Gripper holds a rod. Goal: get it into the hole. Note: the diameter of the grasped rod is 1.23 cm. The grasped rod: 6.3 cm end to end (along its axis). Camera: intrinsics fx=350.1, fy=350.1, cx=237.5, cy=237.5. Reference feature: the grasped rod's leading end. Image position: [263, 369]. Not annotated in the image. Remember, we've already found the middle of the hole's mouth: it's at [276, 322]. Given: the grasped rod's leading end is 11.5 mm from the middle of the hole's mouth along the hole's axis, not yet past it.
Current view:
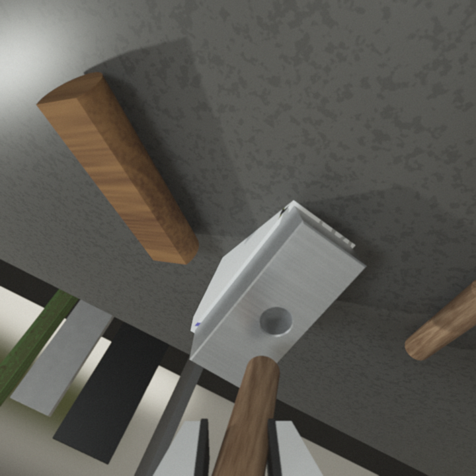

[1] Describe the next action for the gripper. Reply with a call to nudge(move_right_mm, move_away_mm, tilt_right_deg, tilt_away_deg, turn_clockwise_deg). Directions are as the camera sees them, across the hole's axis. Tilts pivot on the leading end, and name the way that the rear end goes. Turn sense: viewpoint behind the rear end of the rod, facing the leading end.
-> nudge(7.1, -11.6, 10, 11, 0)

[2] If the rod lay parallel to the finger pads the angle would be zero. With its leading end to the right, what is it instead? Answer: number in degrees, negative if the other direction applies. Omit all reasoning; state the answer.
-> 11
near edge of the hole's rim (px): [274, 308]
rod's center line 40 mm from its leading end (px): [243, 454]
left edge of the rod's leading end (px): [251, 369]
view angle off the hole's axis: 34 degrees
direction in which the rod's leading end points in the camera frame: [0.20, -0.19, 0.96]
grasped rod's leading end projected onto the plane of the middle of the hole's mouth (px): [261, 348]
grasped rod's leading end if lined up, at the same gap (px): [279, 340]
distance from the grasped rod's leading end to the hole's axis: 13.6 mm
